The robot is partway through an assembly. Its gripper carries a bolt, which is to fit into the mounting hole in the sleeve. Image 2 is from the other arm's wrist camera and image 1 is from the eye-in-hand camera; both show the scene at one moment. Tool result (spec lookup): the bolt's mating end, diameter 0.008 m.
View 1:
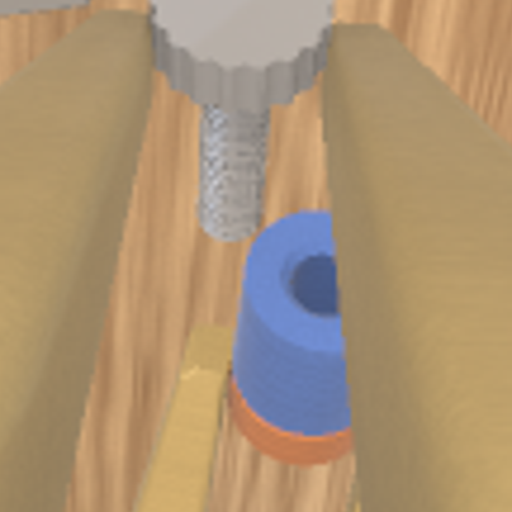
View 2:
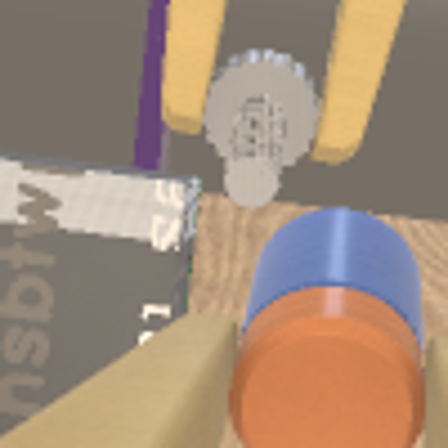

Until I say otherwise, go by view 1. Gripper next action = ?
Tilt the bolt's back end 2° right, pivoting on its leading end. Move the bolt 13.5 mm right and 6.1 mm farther from the camera. Then guide it straight in.
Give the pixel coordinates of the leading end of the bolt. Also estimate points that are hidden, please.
[229, 216]
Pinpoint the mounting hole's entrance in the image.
[326, 278]
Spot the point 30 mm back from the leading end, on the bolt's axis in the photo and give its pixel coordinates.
[238, 56]
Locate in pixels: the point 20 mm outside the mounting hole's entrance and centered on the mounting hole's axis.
[345, 192]
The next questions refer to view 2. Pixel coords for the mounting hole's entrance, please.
[336, 286]
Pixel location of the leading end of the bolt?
[251, 183]
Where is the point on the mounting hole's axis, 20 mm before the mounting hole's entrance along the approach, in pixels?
[341, 230]
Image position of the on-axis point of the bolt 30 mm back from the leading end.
[260, 121]
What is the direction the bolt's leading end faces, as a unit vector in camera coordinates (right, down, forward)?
[-0.04, 0.42, -0.91]
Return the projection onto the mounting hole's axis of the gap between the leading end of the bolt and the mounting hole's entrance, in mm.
19.1 mm
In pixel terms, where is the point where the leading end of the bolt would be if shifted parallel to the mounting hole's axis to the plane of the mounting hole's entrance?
[238, 232]
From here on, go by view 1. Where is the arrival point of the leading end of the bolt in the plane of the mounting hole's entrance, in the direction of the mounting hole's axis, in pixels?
[219, 298]
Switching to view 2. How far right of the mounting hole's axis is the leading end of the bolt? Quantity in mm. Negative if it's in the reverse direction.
-13.8
